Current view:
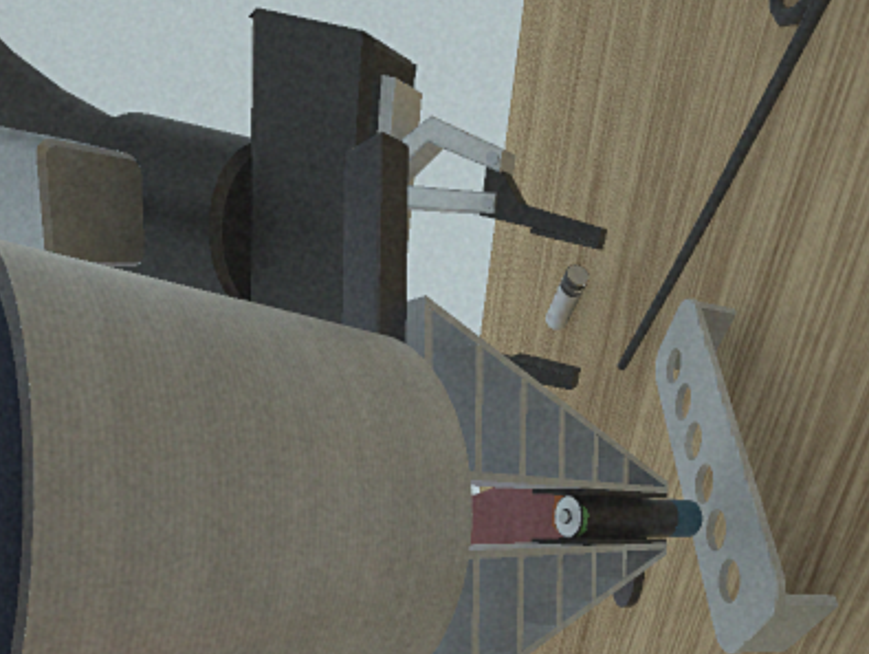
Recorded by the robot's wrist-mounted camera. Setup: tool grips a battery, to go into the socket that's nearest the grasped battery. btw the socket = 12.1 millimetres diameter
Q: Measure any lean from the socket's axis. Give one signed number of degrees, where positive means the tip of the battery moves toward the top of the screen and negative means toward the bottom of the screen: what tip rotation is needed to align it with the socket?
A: -2
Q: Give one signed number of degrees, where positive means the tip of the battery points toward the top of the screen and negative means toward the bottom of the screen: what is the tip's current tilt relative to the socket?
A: 2
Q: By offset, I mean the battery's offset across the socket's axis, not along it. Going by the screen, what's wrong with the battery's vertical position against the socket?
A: It's high
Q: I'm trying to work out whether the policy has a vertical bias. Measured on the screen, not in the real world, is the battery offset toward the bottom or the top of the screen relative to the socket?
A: Top
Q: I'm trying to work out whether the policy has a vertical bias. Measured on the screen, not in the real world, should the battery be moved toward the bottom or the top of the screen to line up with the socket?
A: Bottom
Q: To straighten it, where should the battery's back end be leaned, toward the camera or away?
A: It should be leaned away from the camera.
